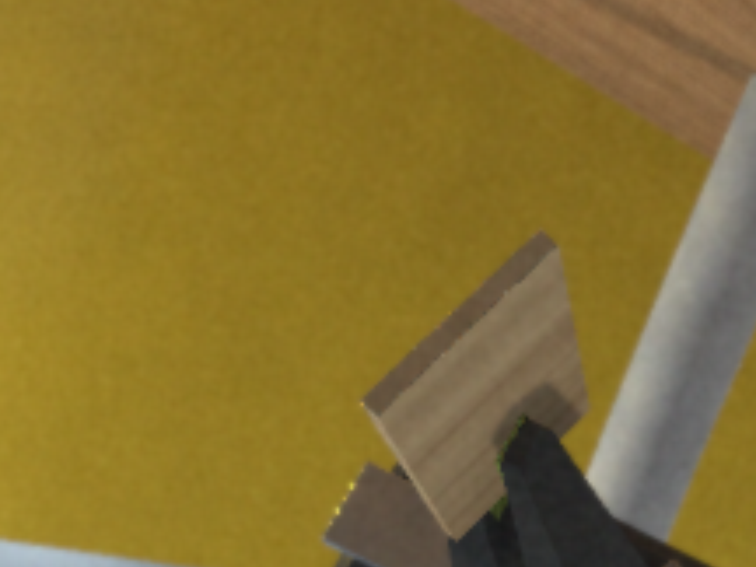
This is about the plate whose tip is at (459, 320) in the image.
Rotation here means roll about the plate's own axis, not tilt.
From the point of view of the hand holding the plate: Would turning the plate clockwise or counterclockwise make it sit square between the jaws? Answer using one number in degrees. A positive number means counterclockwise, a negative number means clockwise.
-16
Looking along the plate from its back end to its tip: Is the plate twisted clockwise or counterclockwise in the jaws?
Counterclockwise
